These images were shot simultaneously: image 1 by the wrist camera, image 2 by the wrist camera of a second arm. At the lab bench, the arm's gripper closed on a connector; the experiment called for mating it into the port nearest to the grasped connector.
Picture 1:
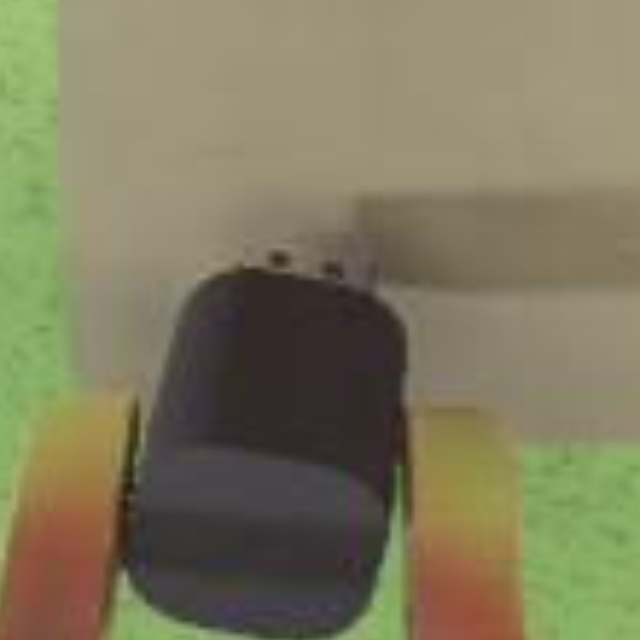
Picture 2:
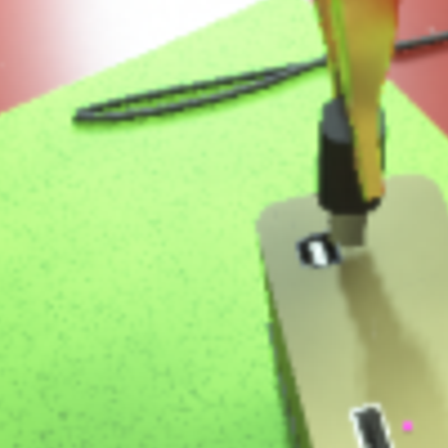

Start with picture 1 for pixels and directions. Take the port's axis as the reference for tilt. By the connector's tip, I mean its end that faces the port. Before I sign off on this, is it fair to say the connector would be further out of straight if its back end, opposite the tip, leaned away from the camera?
No

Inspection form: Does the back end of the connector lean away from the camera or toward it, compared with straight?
The back end leans 6° toward the camera.

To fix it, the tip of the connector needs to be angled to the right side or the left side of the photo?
It needs to be angled to the left side.

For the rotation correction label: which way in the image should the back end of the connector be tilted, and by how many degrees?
Right, 2°

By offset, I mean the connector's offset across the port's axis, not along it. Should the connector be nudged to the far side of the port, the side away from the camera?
Yes

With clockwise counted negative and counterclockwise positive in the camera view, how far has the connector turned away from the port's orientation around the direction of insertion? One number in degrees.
-9°

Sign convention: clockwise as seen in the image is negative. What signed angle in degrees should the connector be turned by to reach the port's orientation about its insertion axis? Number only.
9
